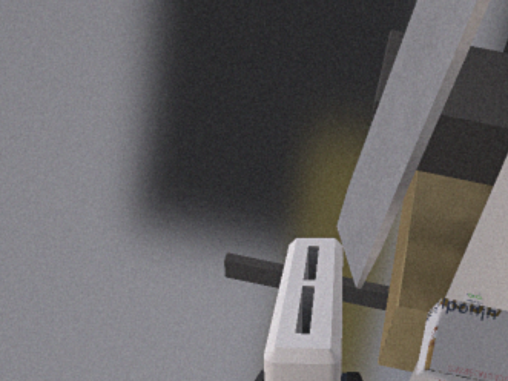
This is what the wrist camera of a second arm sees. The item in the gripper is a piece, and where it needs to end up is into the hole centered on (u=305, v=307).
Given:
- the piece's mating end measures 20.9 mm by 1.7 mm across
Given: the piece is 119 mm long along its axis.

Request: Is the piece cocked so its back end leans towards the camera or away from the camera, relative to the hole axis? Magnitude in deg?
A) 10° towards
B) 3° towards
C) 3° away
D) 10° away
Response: A

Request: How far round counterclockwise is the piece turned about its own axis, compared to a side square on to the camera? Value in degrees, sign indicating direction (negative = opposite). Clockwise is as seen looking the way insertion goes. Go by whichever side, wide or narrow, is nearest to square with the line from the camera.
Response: 22

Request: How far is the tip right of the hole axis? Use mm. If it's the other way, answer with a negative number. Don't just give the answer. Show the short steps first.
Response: Tip at (347, 255), hole at (305, 307)
Gap along the axis ≈ 12.4 mm
Pushed straight in, it lands at (345, 316)
Its miss has a component of 40.2 px right
Scale that way ≈ 5.12 px/mm
Offset = 40.2 / 5.12 = 7.9 mm
Answer: 7.9

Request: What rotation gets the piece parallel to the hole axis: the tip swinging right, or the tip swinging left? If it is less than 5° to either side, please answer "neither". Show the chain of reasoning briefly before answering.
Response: Tip at (347, 255)
30 mm back along its center line: (414, 89)
If it were straight, that would be at (354, 72)
The difference has a component of 58.4 px right
At about 6.52 px/mm, that's 58.4 / 6.52 = 9.0 mm
Its back end leans asin(9.0 / 30) = 17° that way, so its tip points left
Answer: Right

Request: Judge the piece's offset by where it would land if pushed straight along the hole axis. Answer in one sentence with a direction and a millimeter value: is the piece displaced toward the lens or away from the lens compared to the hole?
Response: It is displaced 3.7 mm toward the lens.

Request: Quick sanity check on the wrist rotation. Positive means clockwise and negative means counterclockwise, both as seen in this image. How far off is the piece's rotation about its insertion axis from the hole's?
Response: -12°

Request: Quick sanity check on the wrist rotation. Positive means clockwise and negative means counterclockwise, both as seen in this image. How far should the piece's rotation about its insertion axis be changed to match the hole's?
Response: 12°

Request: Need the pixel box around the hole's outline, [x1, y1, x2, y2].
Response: [295, 285, 315, 333]

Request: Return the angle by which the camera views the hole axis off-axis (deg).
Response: 64
